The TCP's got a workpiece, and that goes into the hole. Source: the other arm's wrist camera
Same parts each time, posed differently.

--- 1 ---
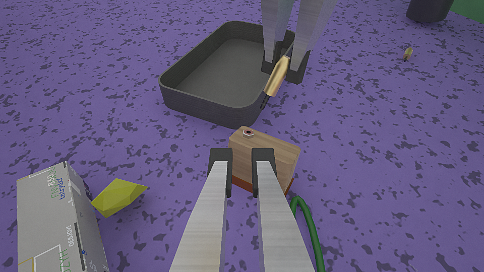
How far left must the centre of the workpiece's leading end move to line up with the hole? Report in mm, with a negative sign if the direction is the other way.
7.1

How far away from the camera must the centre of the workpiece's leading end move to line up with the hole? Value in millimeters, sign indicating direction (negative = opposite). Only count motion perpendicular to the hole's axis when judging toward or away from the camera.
5.9
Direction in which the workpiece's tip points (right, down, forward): [-0.37, 0.78, 0.51]
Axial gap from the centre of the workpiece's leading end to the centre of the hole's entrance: 26.7 mm

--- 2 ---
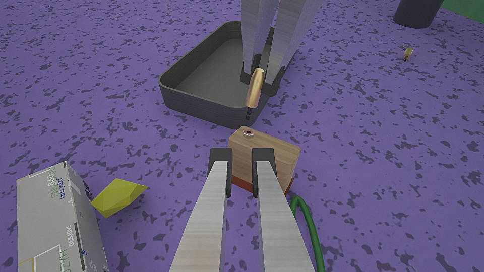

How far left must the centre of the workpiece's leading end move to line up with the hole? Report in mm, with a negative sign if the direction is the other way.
-2.6

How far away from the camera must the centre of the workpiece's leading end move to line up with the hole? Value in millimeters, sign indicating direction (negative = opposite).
4.5
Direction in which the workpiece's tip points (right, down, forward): [-0.19, 0.79, 0.59]
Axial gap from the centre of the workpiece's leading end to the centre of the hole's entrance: 14.5 mm

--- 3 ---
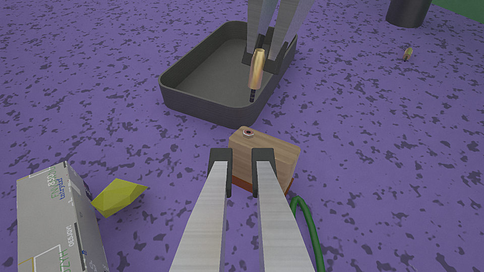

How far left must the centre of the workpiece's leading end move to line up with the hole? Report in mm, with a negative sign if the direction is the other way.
-1.6

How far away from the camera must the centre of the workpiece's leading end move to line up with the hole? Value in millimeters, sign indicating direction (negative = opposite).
-4.0
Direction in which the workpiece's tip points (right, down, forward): [-0.11, 0.76, 0.64]
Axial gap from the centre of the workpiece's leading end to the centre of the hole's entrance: 26.5 mm

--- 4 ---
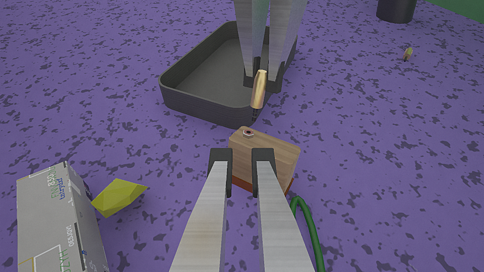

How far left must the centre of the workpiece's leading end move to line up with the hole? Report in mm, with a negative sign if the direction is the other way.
2.7

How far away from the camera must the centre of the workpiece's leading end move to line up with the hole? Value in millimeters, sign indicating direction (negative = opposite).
0.2
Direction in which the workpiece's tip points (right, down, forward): [-0.12, 0.82, 0.55]
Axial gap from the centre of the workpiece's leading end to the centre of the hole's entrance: 11.7 mm
